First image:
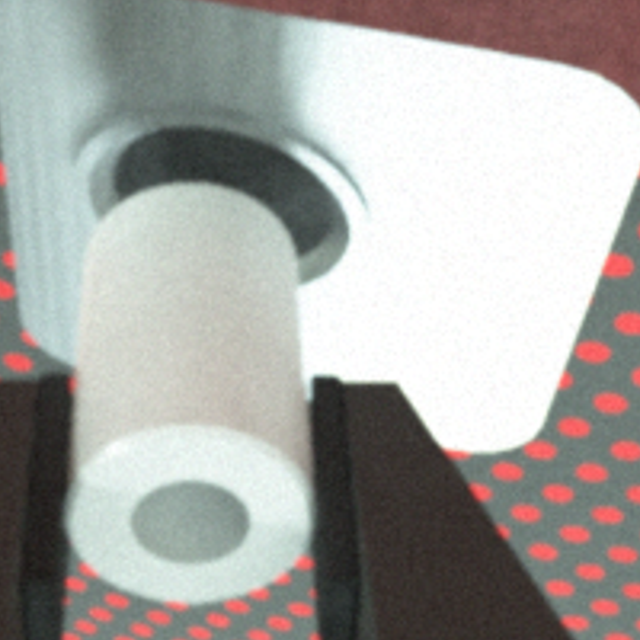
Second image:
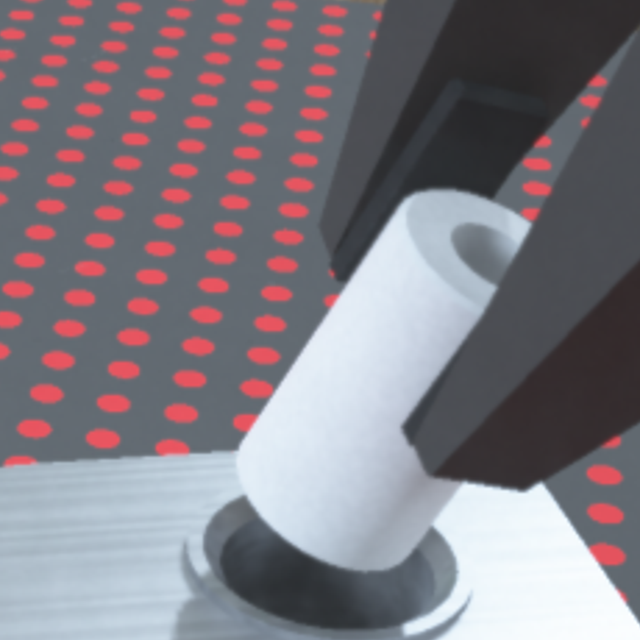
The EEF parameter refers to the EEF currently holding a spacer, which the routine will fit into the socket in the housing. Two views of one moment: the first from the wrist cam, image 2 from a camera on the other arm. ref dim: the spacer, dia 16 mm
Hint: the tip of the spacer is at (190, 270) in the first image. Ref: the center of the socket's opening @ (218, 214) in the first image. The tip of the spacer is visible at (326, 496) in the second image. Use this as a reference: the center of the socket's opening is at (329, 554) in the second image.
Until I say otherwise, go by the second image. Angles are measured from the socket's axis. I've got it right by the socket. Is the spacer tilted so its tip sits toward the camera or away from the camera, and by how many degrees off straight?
Tip away from the camera, 4°
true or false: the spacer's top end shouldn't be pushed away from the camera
false
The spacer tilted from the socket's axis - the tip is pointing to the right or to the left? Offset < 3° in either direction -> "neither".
left
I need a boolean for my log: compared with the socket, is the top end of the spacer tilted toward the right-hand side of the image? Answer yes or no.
yes
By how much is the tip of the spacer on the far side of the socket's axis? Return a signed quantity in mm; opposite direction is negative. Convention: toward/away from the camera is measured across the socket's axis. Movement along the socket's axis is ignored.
0.7
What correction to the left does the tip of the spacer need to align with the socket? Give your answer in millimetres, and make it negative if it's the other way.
-1.0
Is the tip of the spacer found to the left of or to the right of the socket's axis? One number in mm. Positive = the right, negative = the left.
-1.0
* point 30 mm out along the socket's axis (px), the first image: (122, 566)
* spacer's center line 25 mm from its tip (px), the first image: (190, 510)
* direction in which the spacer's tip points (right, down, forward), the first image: [0.00, -0.62, 0.78]
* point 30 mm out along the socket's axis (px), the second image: (382, 227)
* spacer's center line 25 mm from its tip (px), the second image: (489, 269)
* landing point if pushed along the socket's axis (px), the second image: (318, 547)
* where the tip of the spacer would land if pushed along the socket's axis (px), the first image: (205, 217)
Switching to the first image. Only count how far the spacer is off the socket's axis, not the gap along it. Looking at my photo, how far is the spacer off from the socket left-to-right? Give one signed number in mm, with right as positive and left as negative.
-0.9 mm
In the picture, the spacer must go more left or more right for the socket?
More right
